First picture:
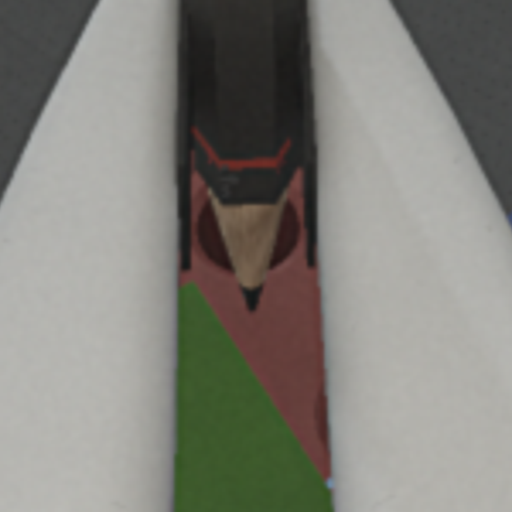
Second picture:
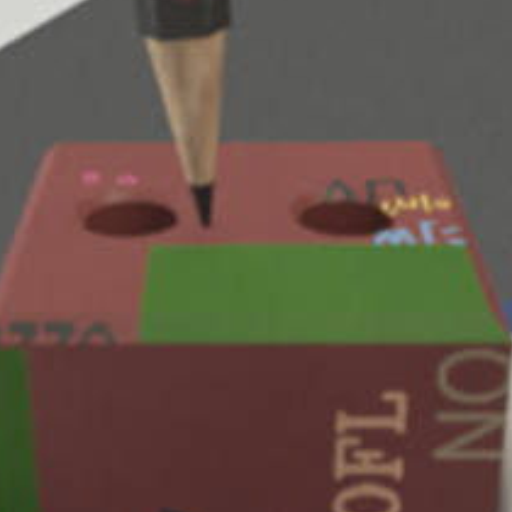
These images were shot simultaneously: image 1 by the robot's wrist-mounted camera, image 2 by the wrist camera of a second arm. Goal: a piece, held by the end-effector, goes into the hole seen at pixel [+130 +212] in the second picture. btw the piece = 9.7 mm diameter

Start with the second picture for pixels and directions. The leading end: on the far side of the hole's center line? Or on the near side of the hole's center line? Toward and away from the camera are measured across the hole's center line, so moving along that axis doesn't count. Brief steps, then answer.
The second picture: leading end at (206, 226), hole at (130, 212)
The first picture: leading end at (252, 307), hole at (248, 221)
Let g be the gap along the axis, d the offset away from the second picture's camera, and s the offset to the right in the second picture
s ≈ 8.3 mm
In the second picture it looks -2.0 mm out along the axis: 0.91 g + 0.42 d - 0.01 s = -2.0
In the first picture it looks 0.2 mm across the axis (right is positive): 0.82 d + 0.57 s = 0.2
Solving: g = 0.4 mm, d = -5.5 mm
=> Near side
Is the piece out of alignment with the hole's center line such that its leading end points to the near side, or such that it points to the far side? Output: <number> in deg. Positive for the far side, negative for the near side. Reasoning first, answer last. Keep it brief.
Leading end at (206, 226)
20 mm back along its center line: (187, 50)
If it were straight, that would be at (203, 51)
The difference has a component of 2.8 px to the far side
At about 2.98 px/mm, that's 2.8 / 2.98 = 0.9 mm
Its tail end leans asin(0.9 / 20) = 3° that way, so its leading end points to the near side
=> -3
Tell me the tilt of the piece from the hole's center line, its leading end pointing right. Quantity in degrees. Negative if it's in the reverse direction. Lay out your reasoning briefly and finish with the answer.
Leading end at (206, 226)
20 mm back along its center line: (187, 50)
If it were straight, that would be at (203, 51)
The difference has a component of 15.7 px left
At about 9.7 px/mm, that's 15.7 / 9.7 = 1.6 mm
Its tail end leans asin(1.6 / 20) = 5° that way, so its leading end points right
=> 5
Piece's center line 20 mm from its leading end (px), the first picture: (248, 182)
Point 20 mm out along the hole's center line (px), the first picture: (245, 110)
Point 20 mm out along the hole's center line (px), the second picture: (123, 42)
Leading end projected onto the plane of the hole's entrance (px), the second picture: (206, 230)
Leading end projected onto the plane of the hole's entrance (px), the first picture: (252, 310)
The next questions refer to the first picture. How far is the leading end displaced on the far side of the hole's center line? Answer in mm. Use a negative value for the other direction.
-10.0
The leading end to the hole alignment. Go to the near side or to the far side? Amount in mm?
Far side, 10.0 mm
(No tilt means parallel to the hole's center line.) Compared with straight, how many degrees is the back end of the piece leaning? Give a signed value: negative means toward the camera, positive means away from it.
+5°
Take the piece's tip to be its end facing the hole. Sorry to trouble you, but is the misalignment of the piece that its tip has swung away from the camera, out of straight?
No
